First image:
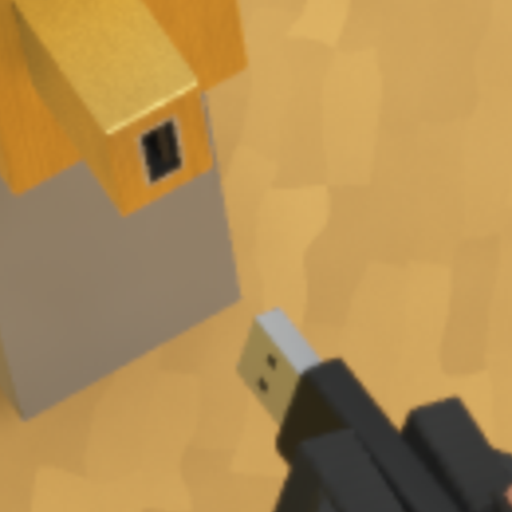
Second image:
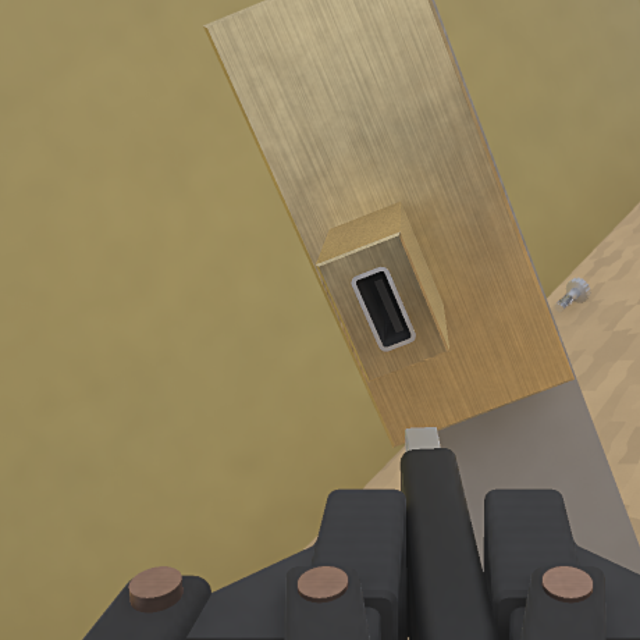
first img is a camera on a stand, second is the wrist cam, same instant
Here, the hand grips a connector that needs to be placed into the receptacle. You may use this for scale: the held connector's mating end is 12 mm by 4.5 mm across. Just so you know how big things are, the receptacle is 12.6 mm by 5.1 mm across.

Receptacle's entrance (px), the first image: (161, 151)
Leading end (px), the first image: (256, 338)
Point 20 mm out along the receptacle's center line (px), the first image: (236, 258)
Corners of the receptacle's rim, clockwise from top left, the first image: (140, 135), (172, 118), (181, 166), (150, 184)
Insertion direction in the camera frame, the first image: [-0.54, -0.79, 0.30]
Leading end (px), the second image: (421, 465)
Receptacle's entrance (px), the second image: (383, 309)
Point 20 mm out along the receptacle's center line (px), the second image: (380, 354)
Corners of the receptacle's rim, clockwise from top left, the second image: (354, 281), (383, 269), (412, 337), (384, 348)
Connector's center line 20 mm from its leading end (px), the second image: (433, 547)
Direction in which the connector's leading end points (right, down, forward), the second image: [-0.10, -0.25, 0.96]
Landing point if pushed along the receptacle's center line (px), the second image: (418, 397)
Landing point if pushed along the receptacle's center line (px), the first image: (170, 215)
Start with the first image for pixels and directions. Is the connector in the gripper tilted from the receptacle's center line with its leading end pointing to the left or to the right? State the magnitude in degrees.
Left, 3 degrees
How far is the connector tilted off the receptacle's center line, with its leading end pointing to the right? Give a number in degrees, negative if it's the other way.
-3
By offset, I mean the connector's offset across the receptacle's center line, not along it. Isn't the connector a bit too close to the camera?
No
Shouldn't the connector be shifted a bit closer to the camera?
Yes
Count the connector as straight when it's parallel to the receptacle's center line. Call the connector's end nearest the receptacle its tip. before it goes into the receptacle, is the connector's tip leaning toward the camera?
yes
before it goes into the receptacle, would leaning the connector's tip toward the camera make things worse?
yes
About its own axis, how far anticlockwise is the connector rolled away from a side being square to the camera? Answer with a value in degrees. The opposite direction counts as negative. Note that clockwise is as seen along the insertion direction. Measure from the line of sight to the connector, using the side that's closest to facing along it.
-35
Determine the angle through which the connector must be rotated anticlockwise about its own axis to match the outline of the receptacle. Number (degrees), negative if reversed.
21
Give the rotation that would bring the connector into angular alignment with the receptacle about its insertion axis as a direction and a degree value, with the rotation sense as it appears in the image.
anticlockwise 21 deg
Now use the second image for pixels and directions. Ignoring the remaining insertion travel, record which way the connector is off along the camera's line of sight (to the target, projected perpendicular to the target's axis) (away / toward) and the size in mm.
Away, 15.5 mm
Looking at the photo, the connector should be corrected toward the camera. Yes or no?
Yes
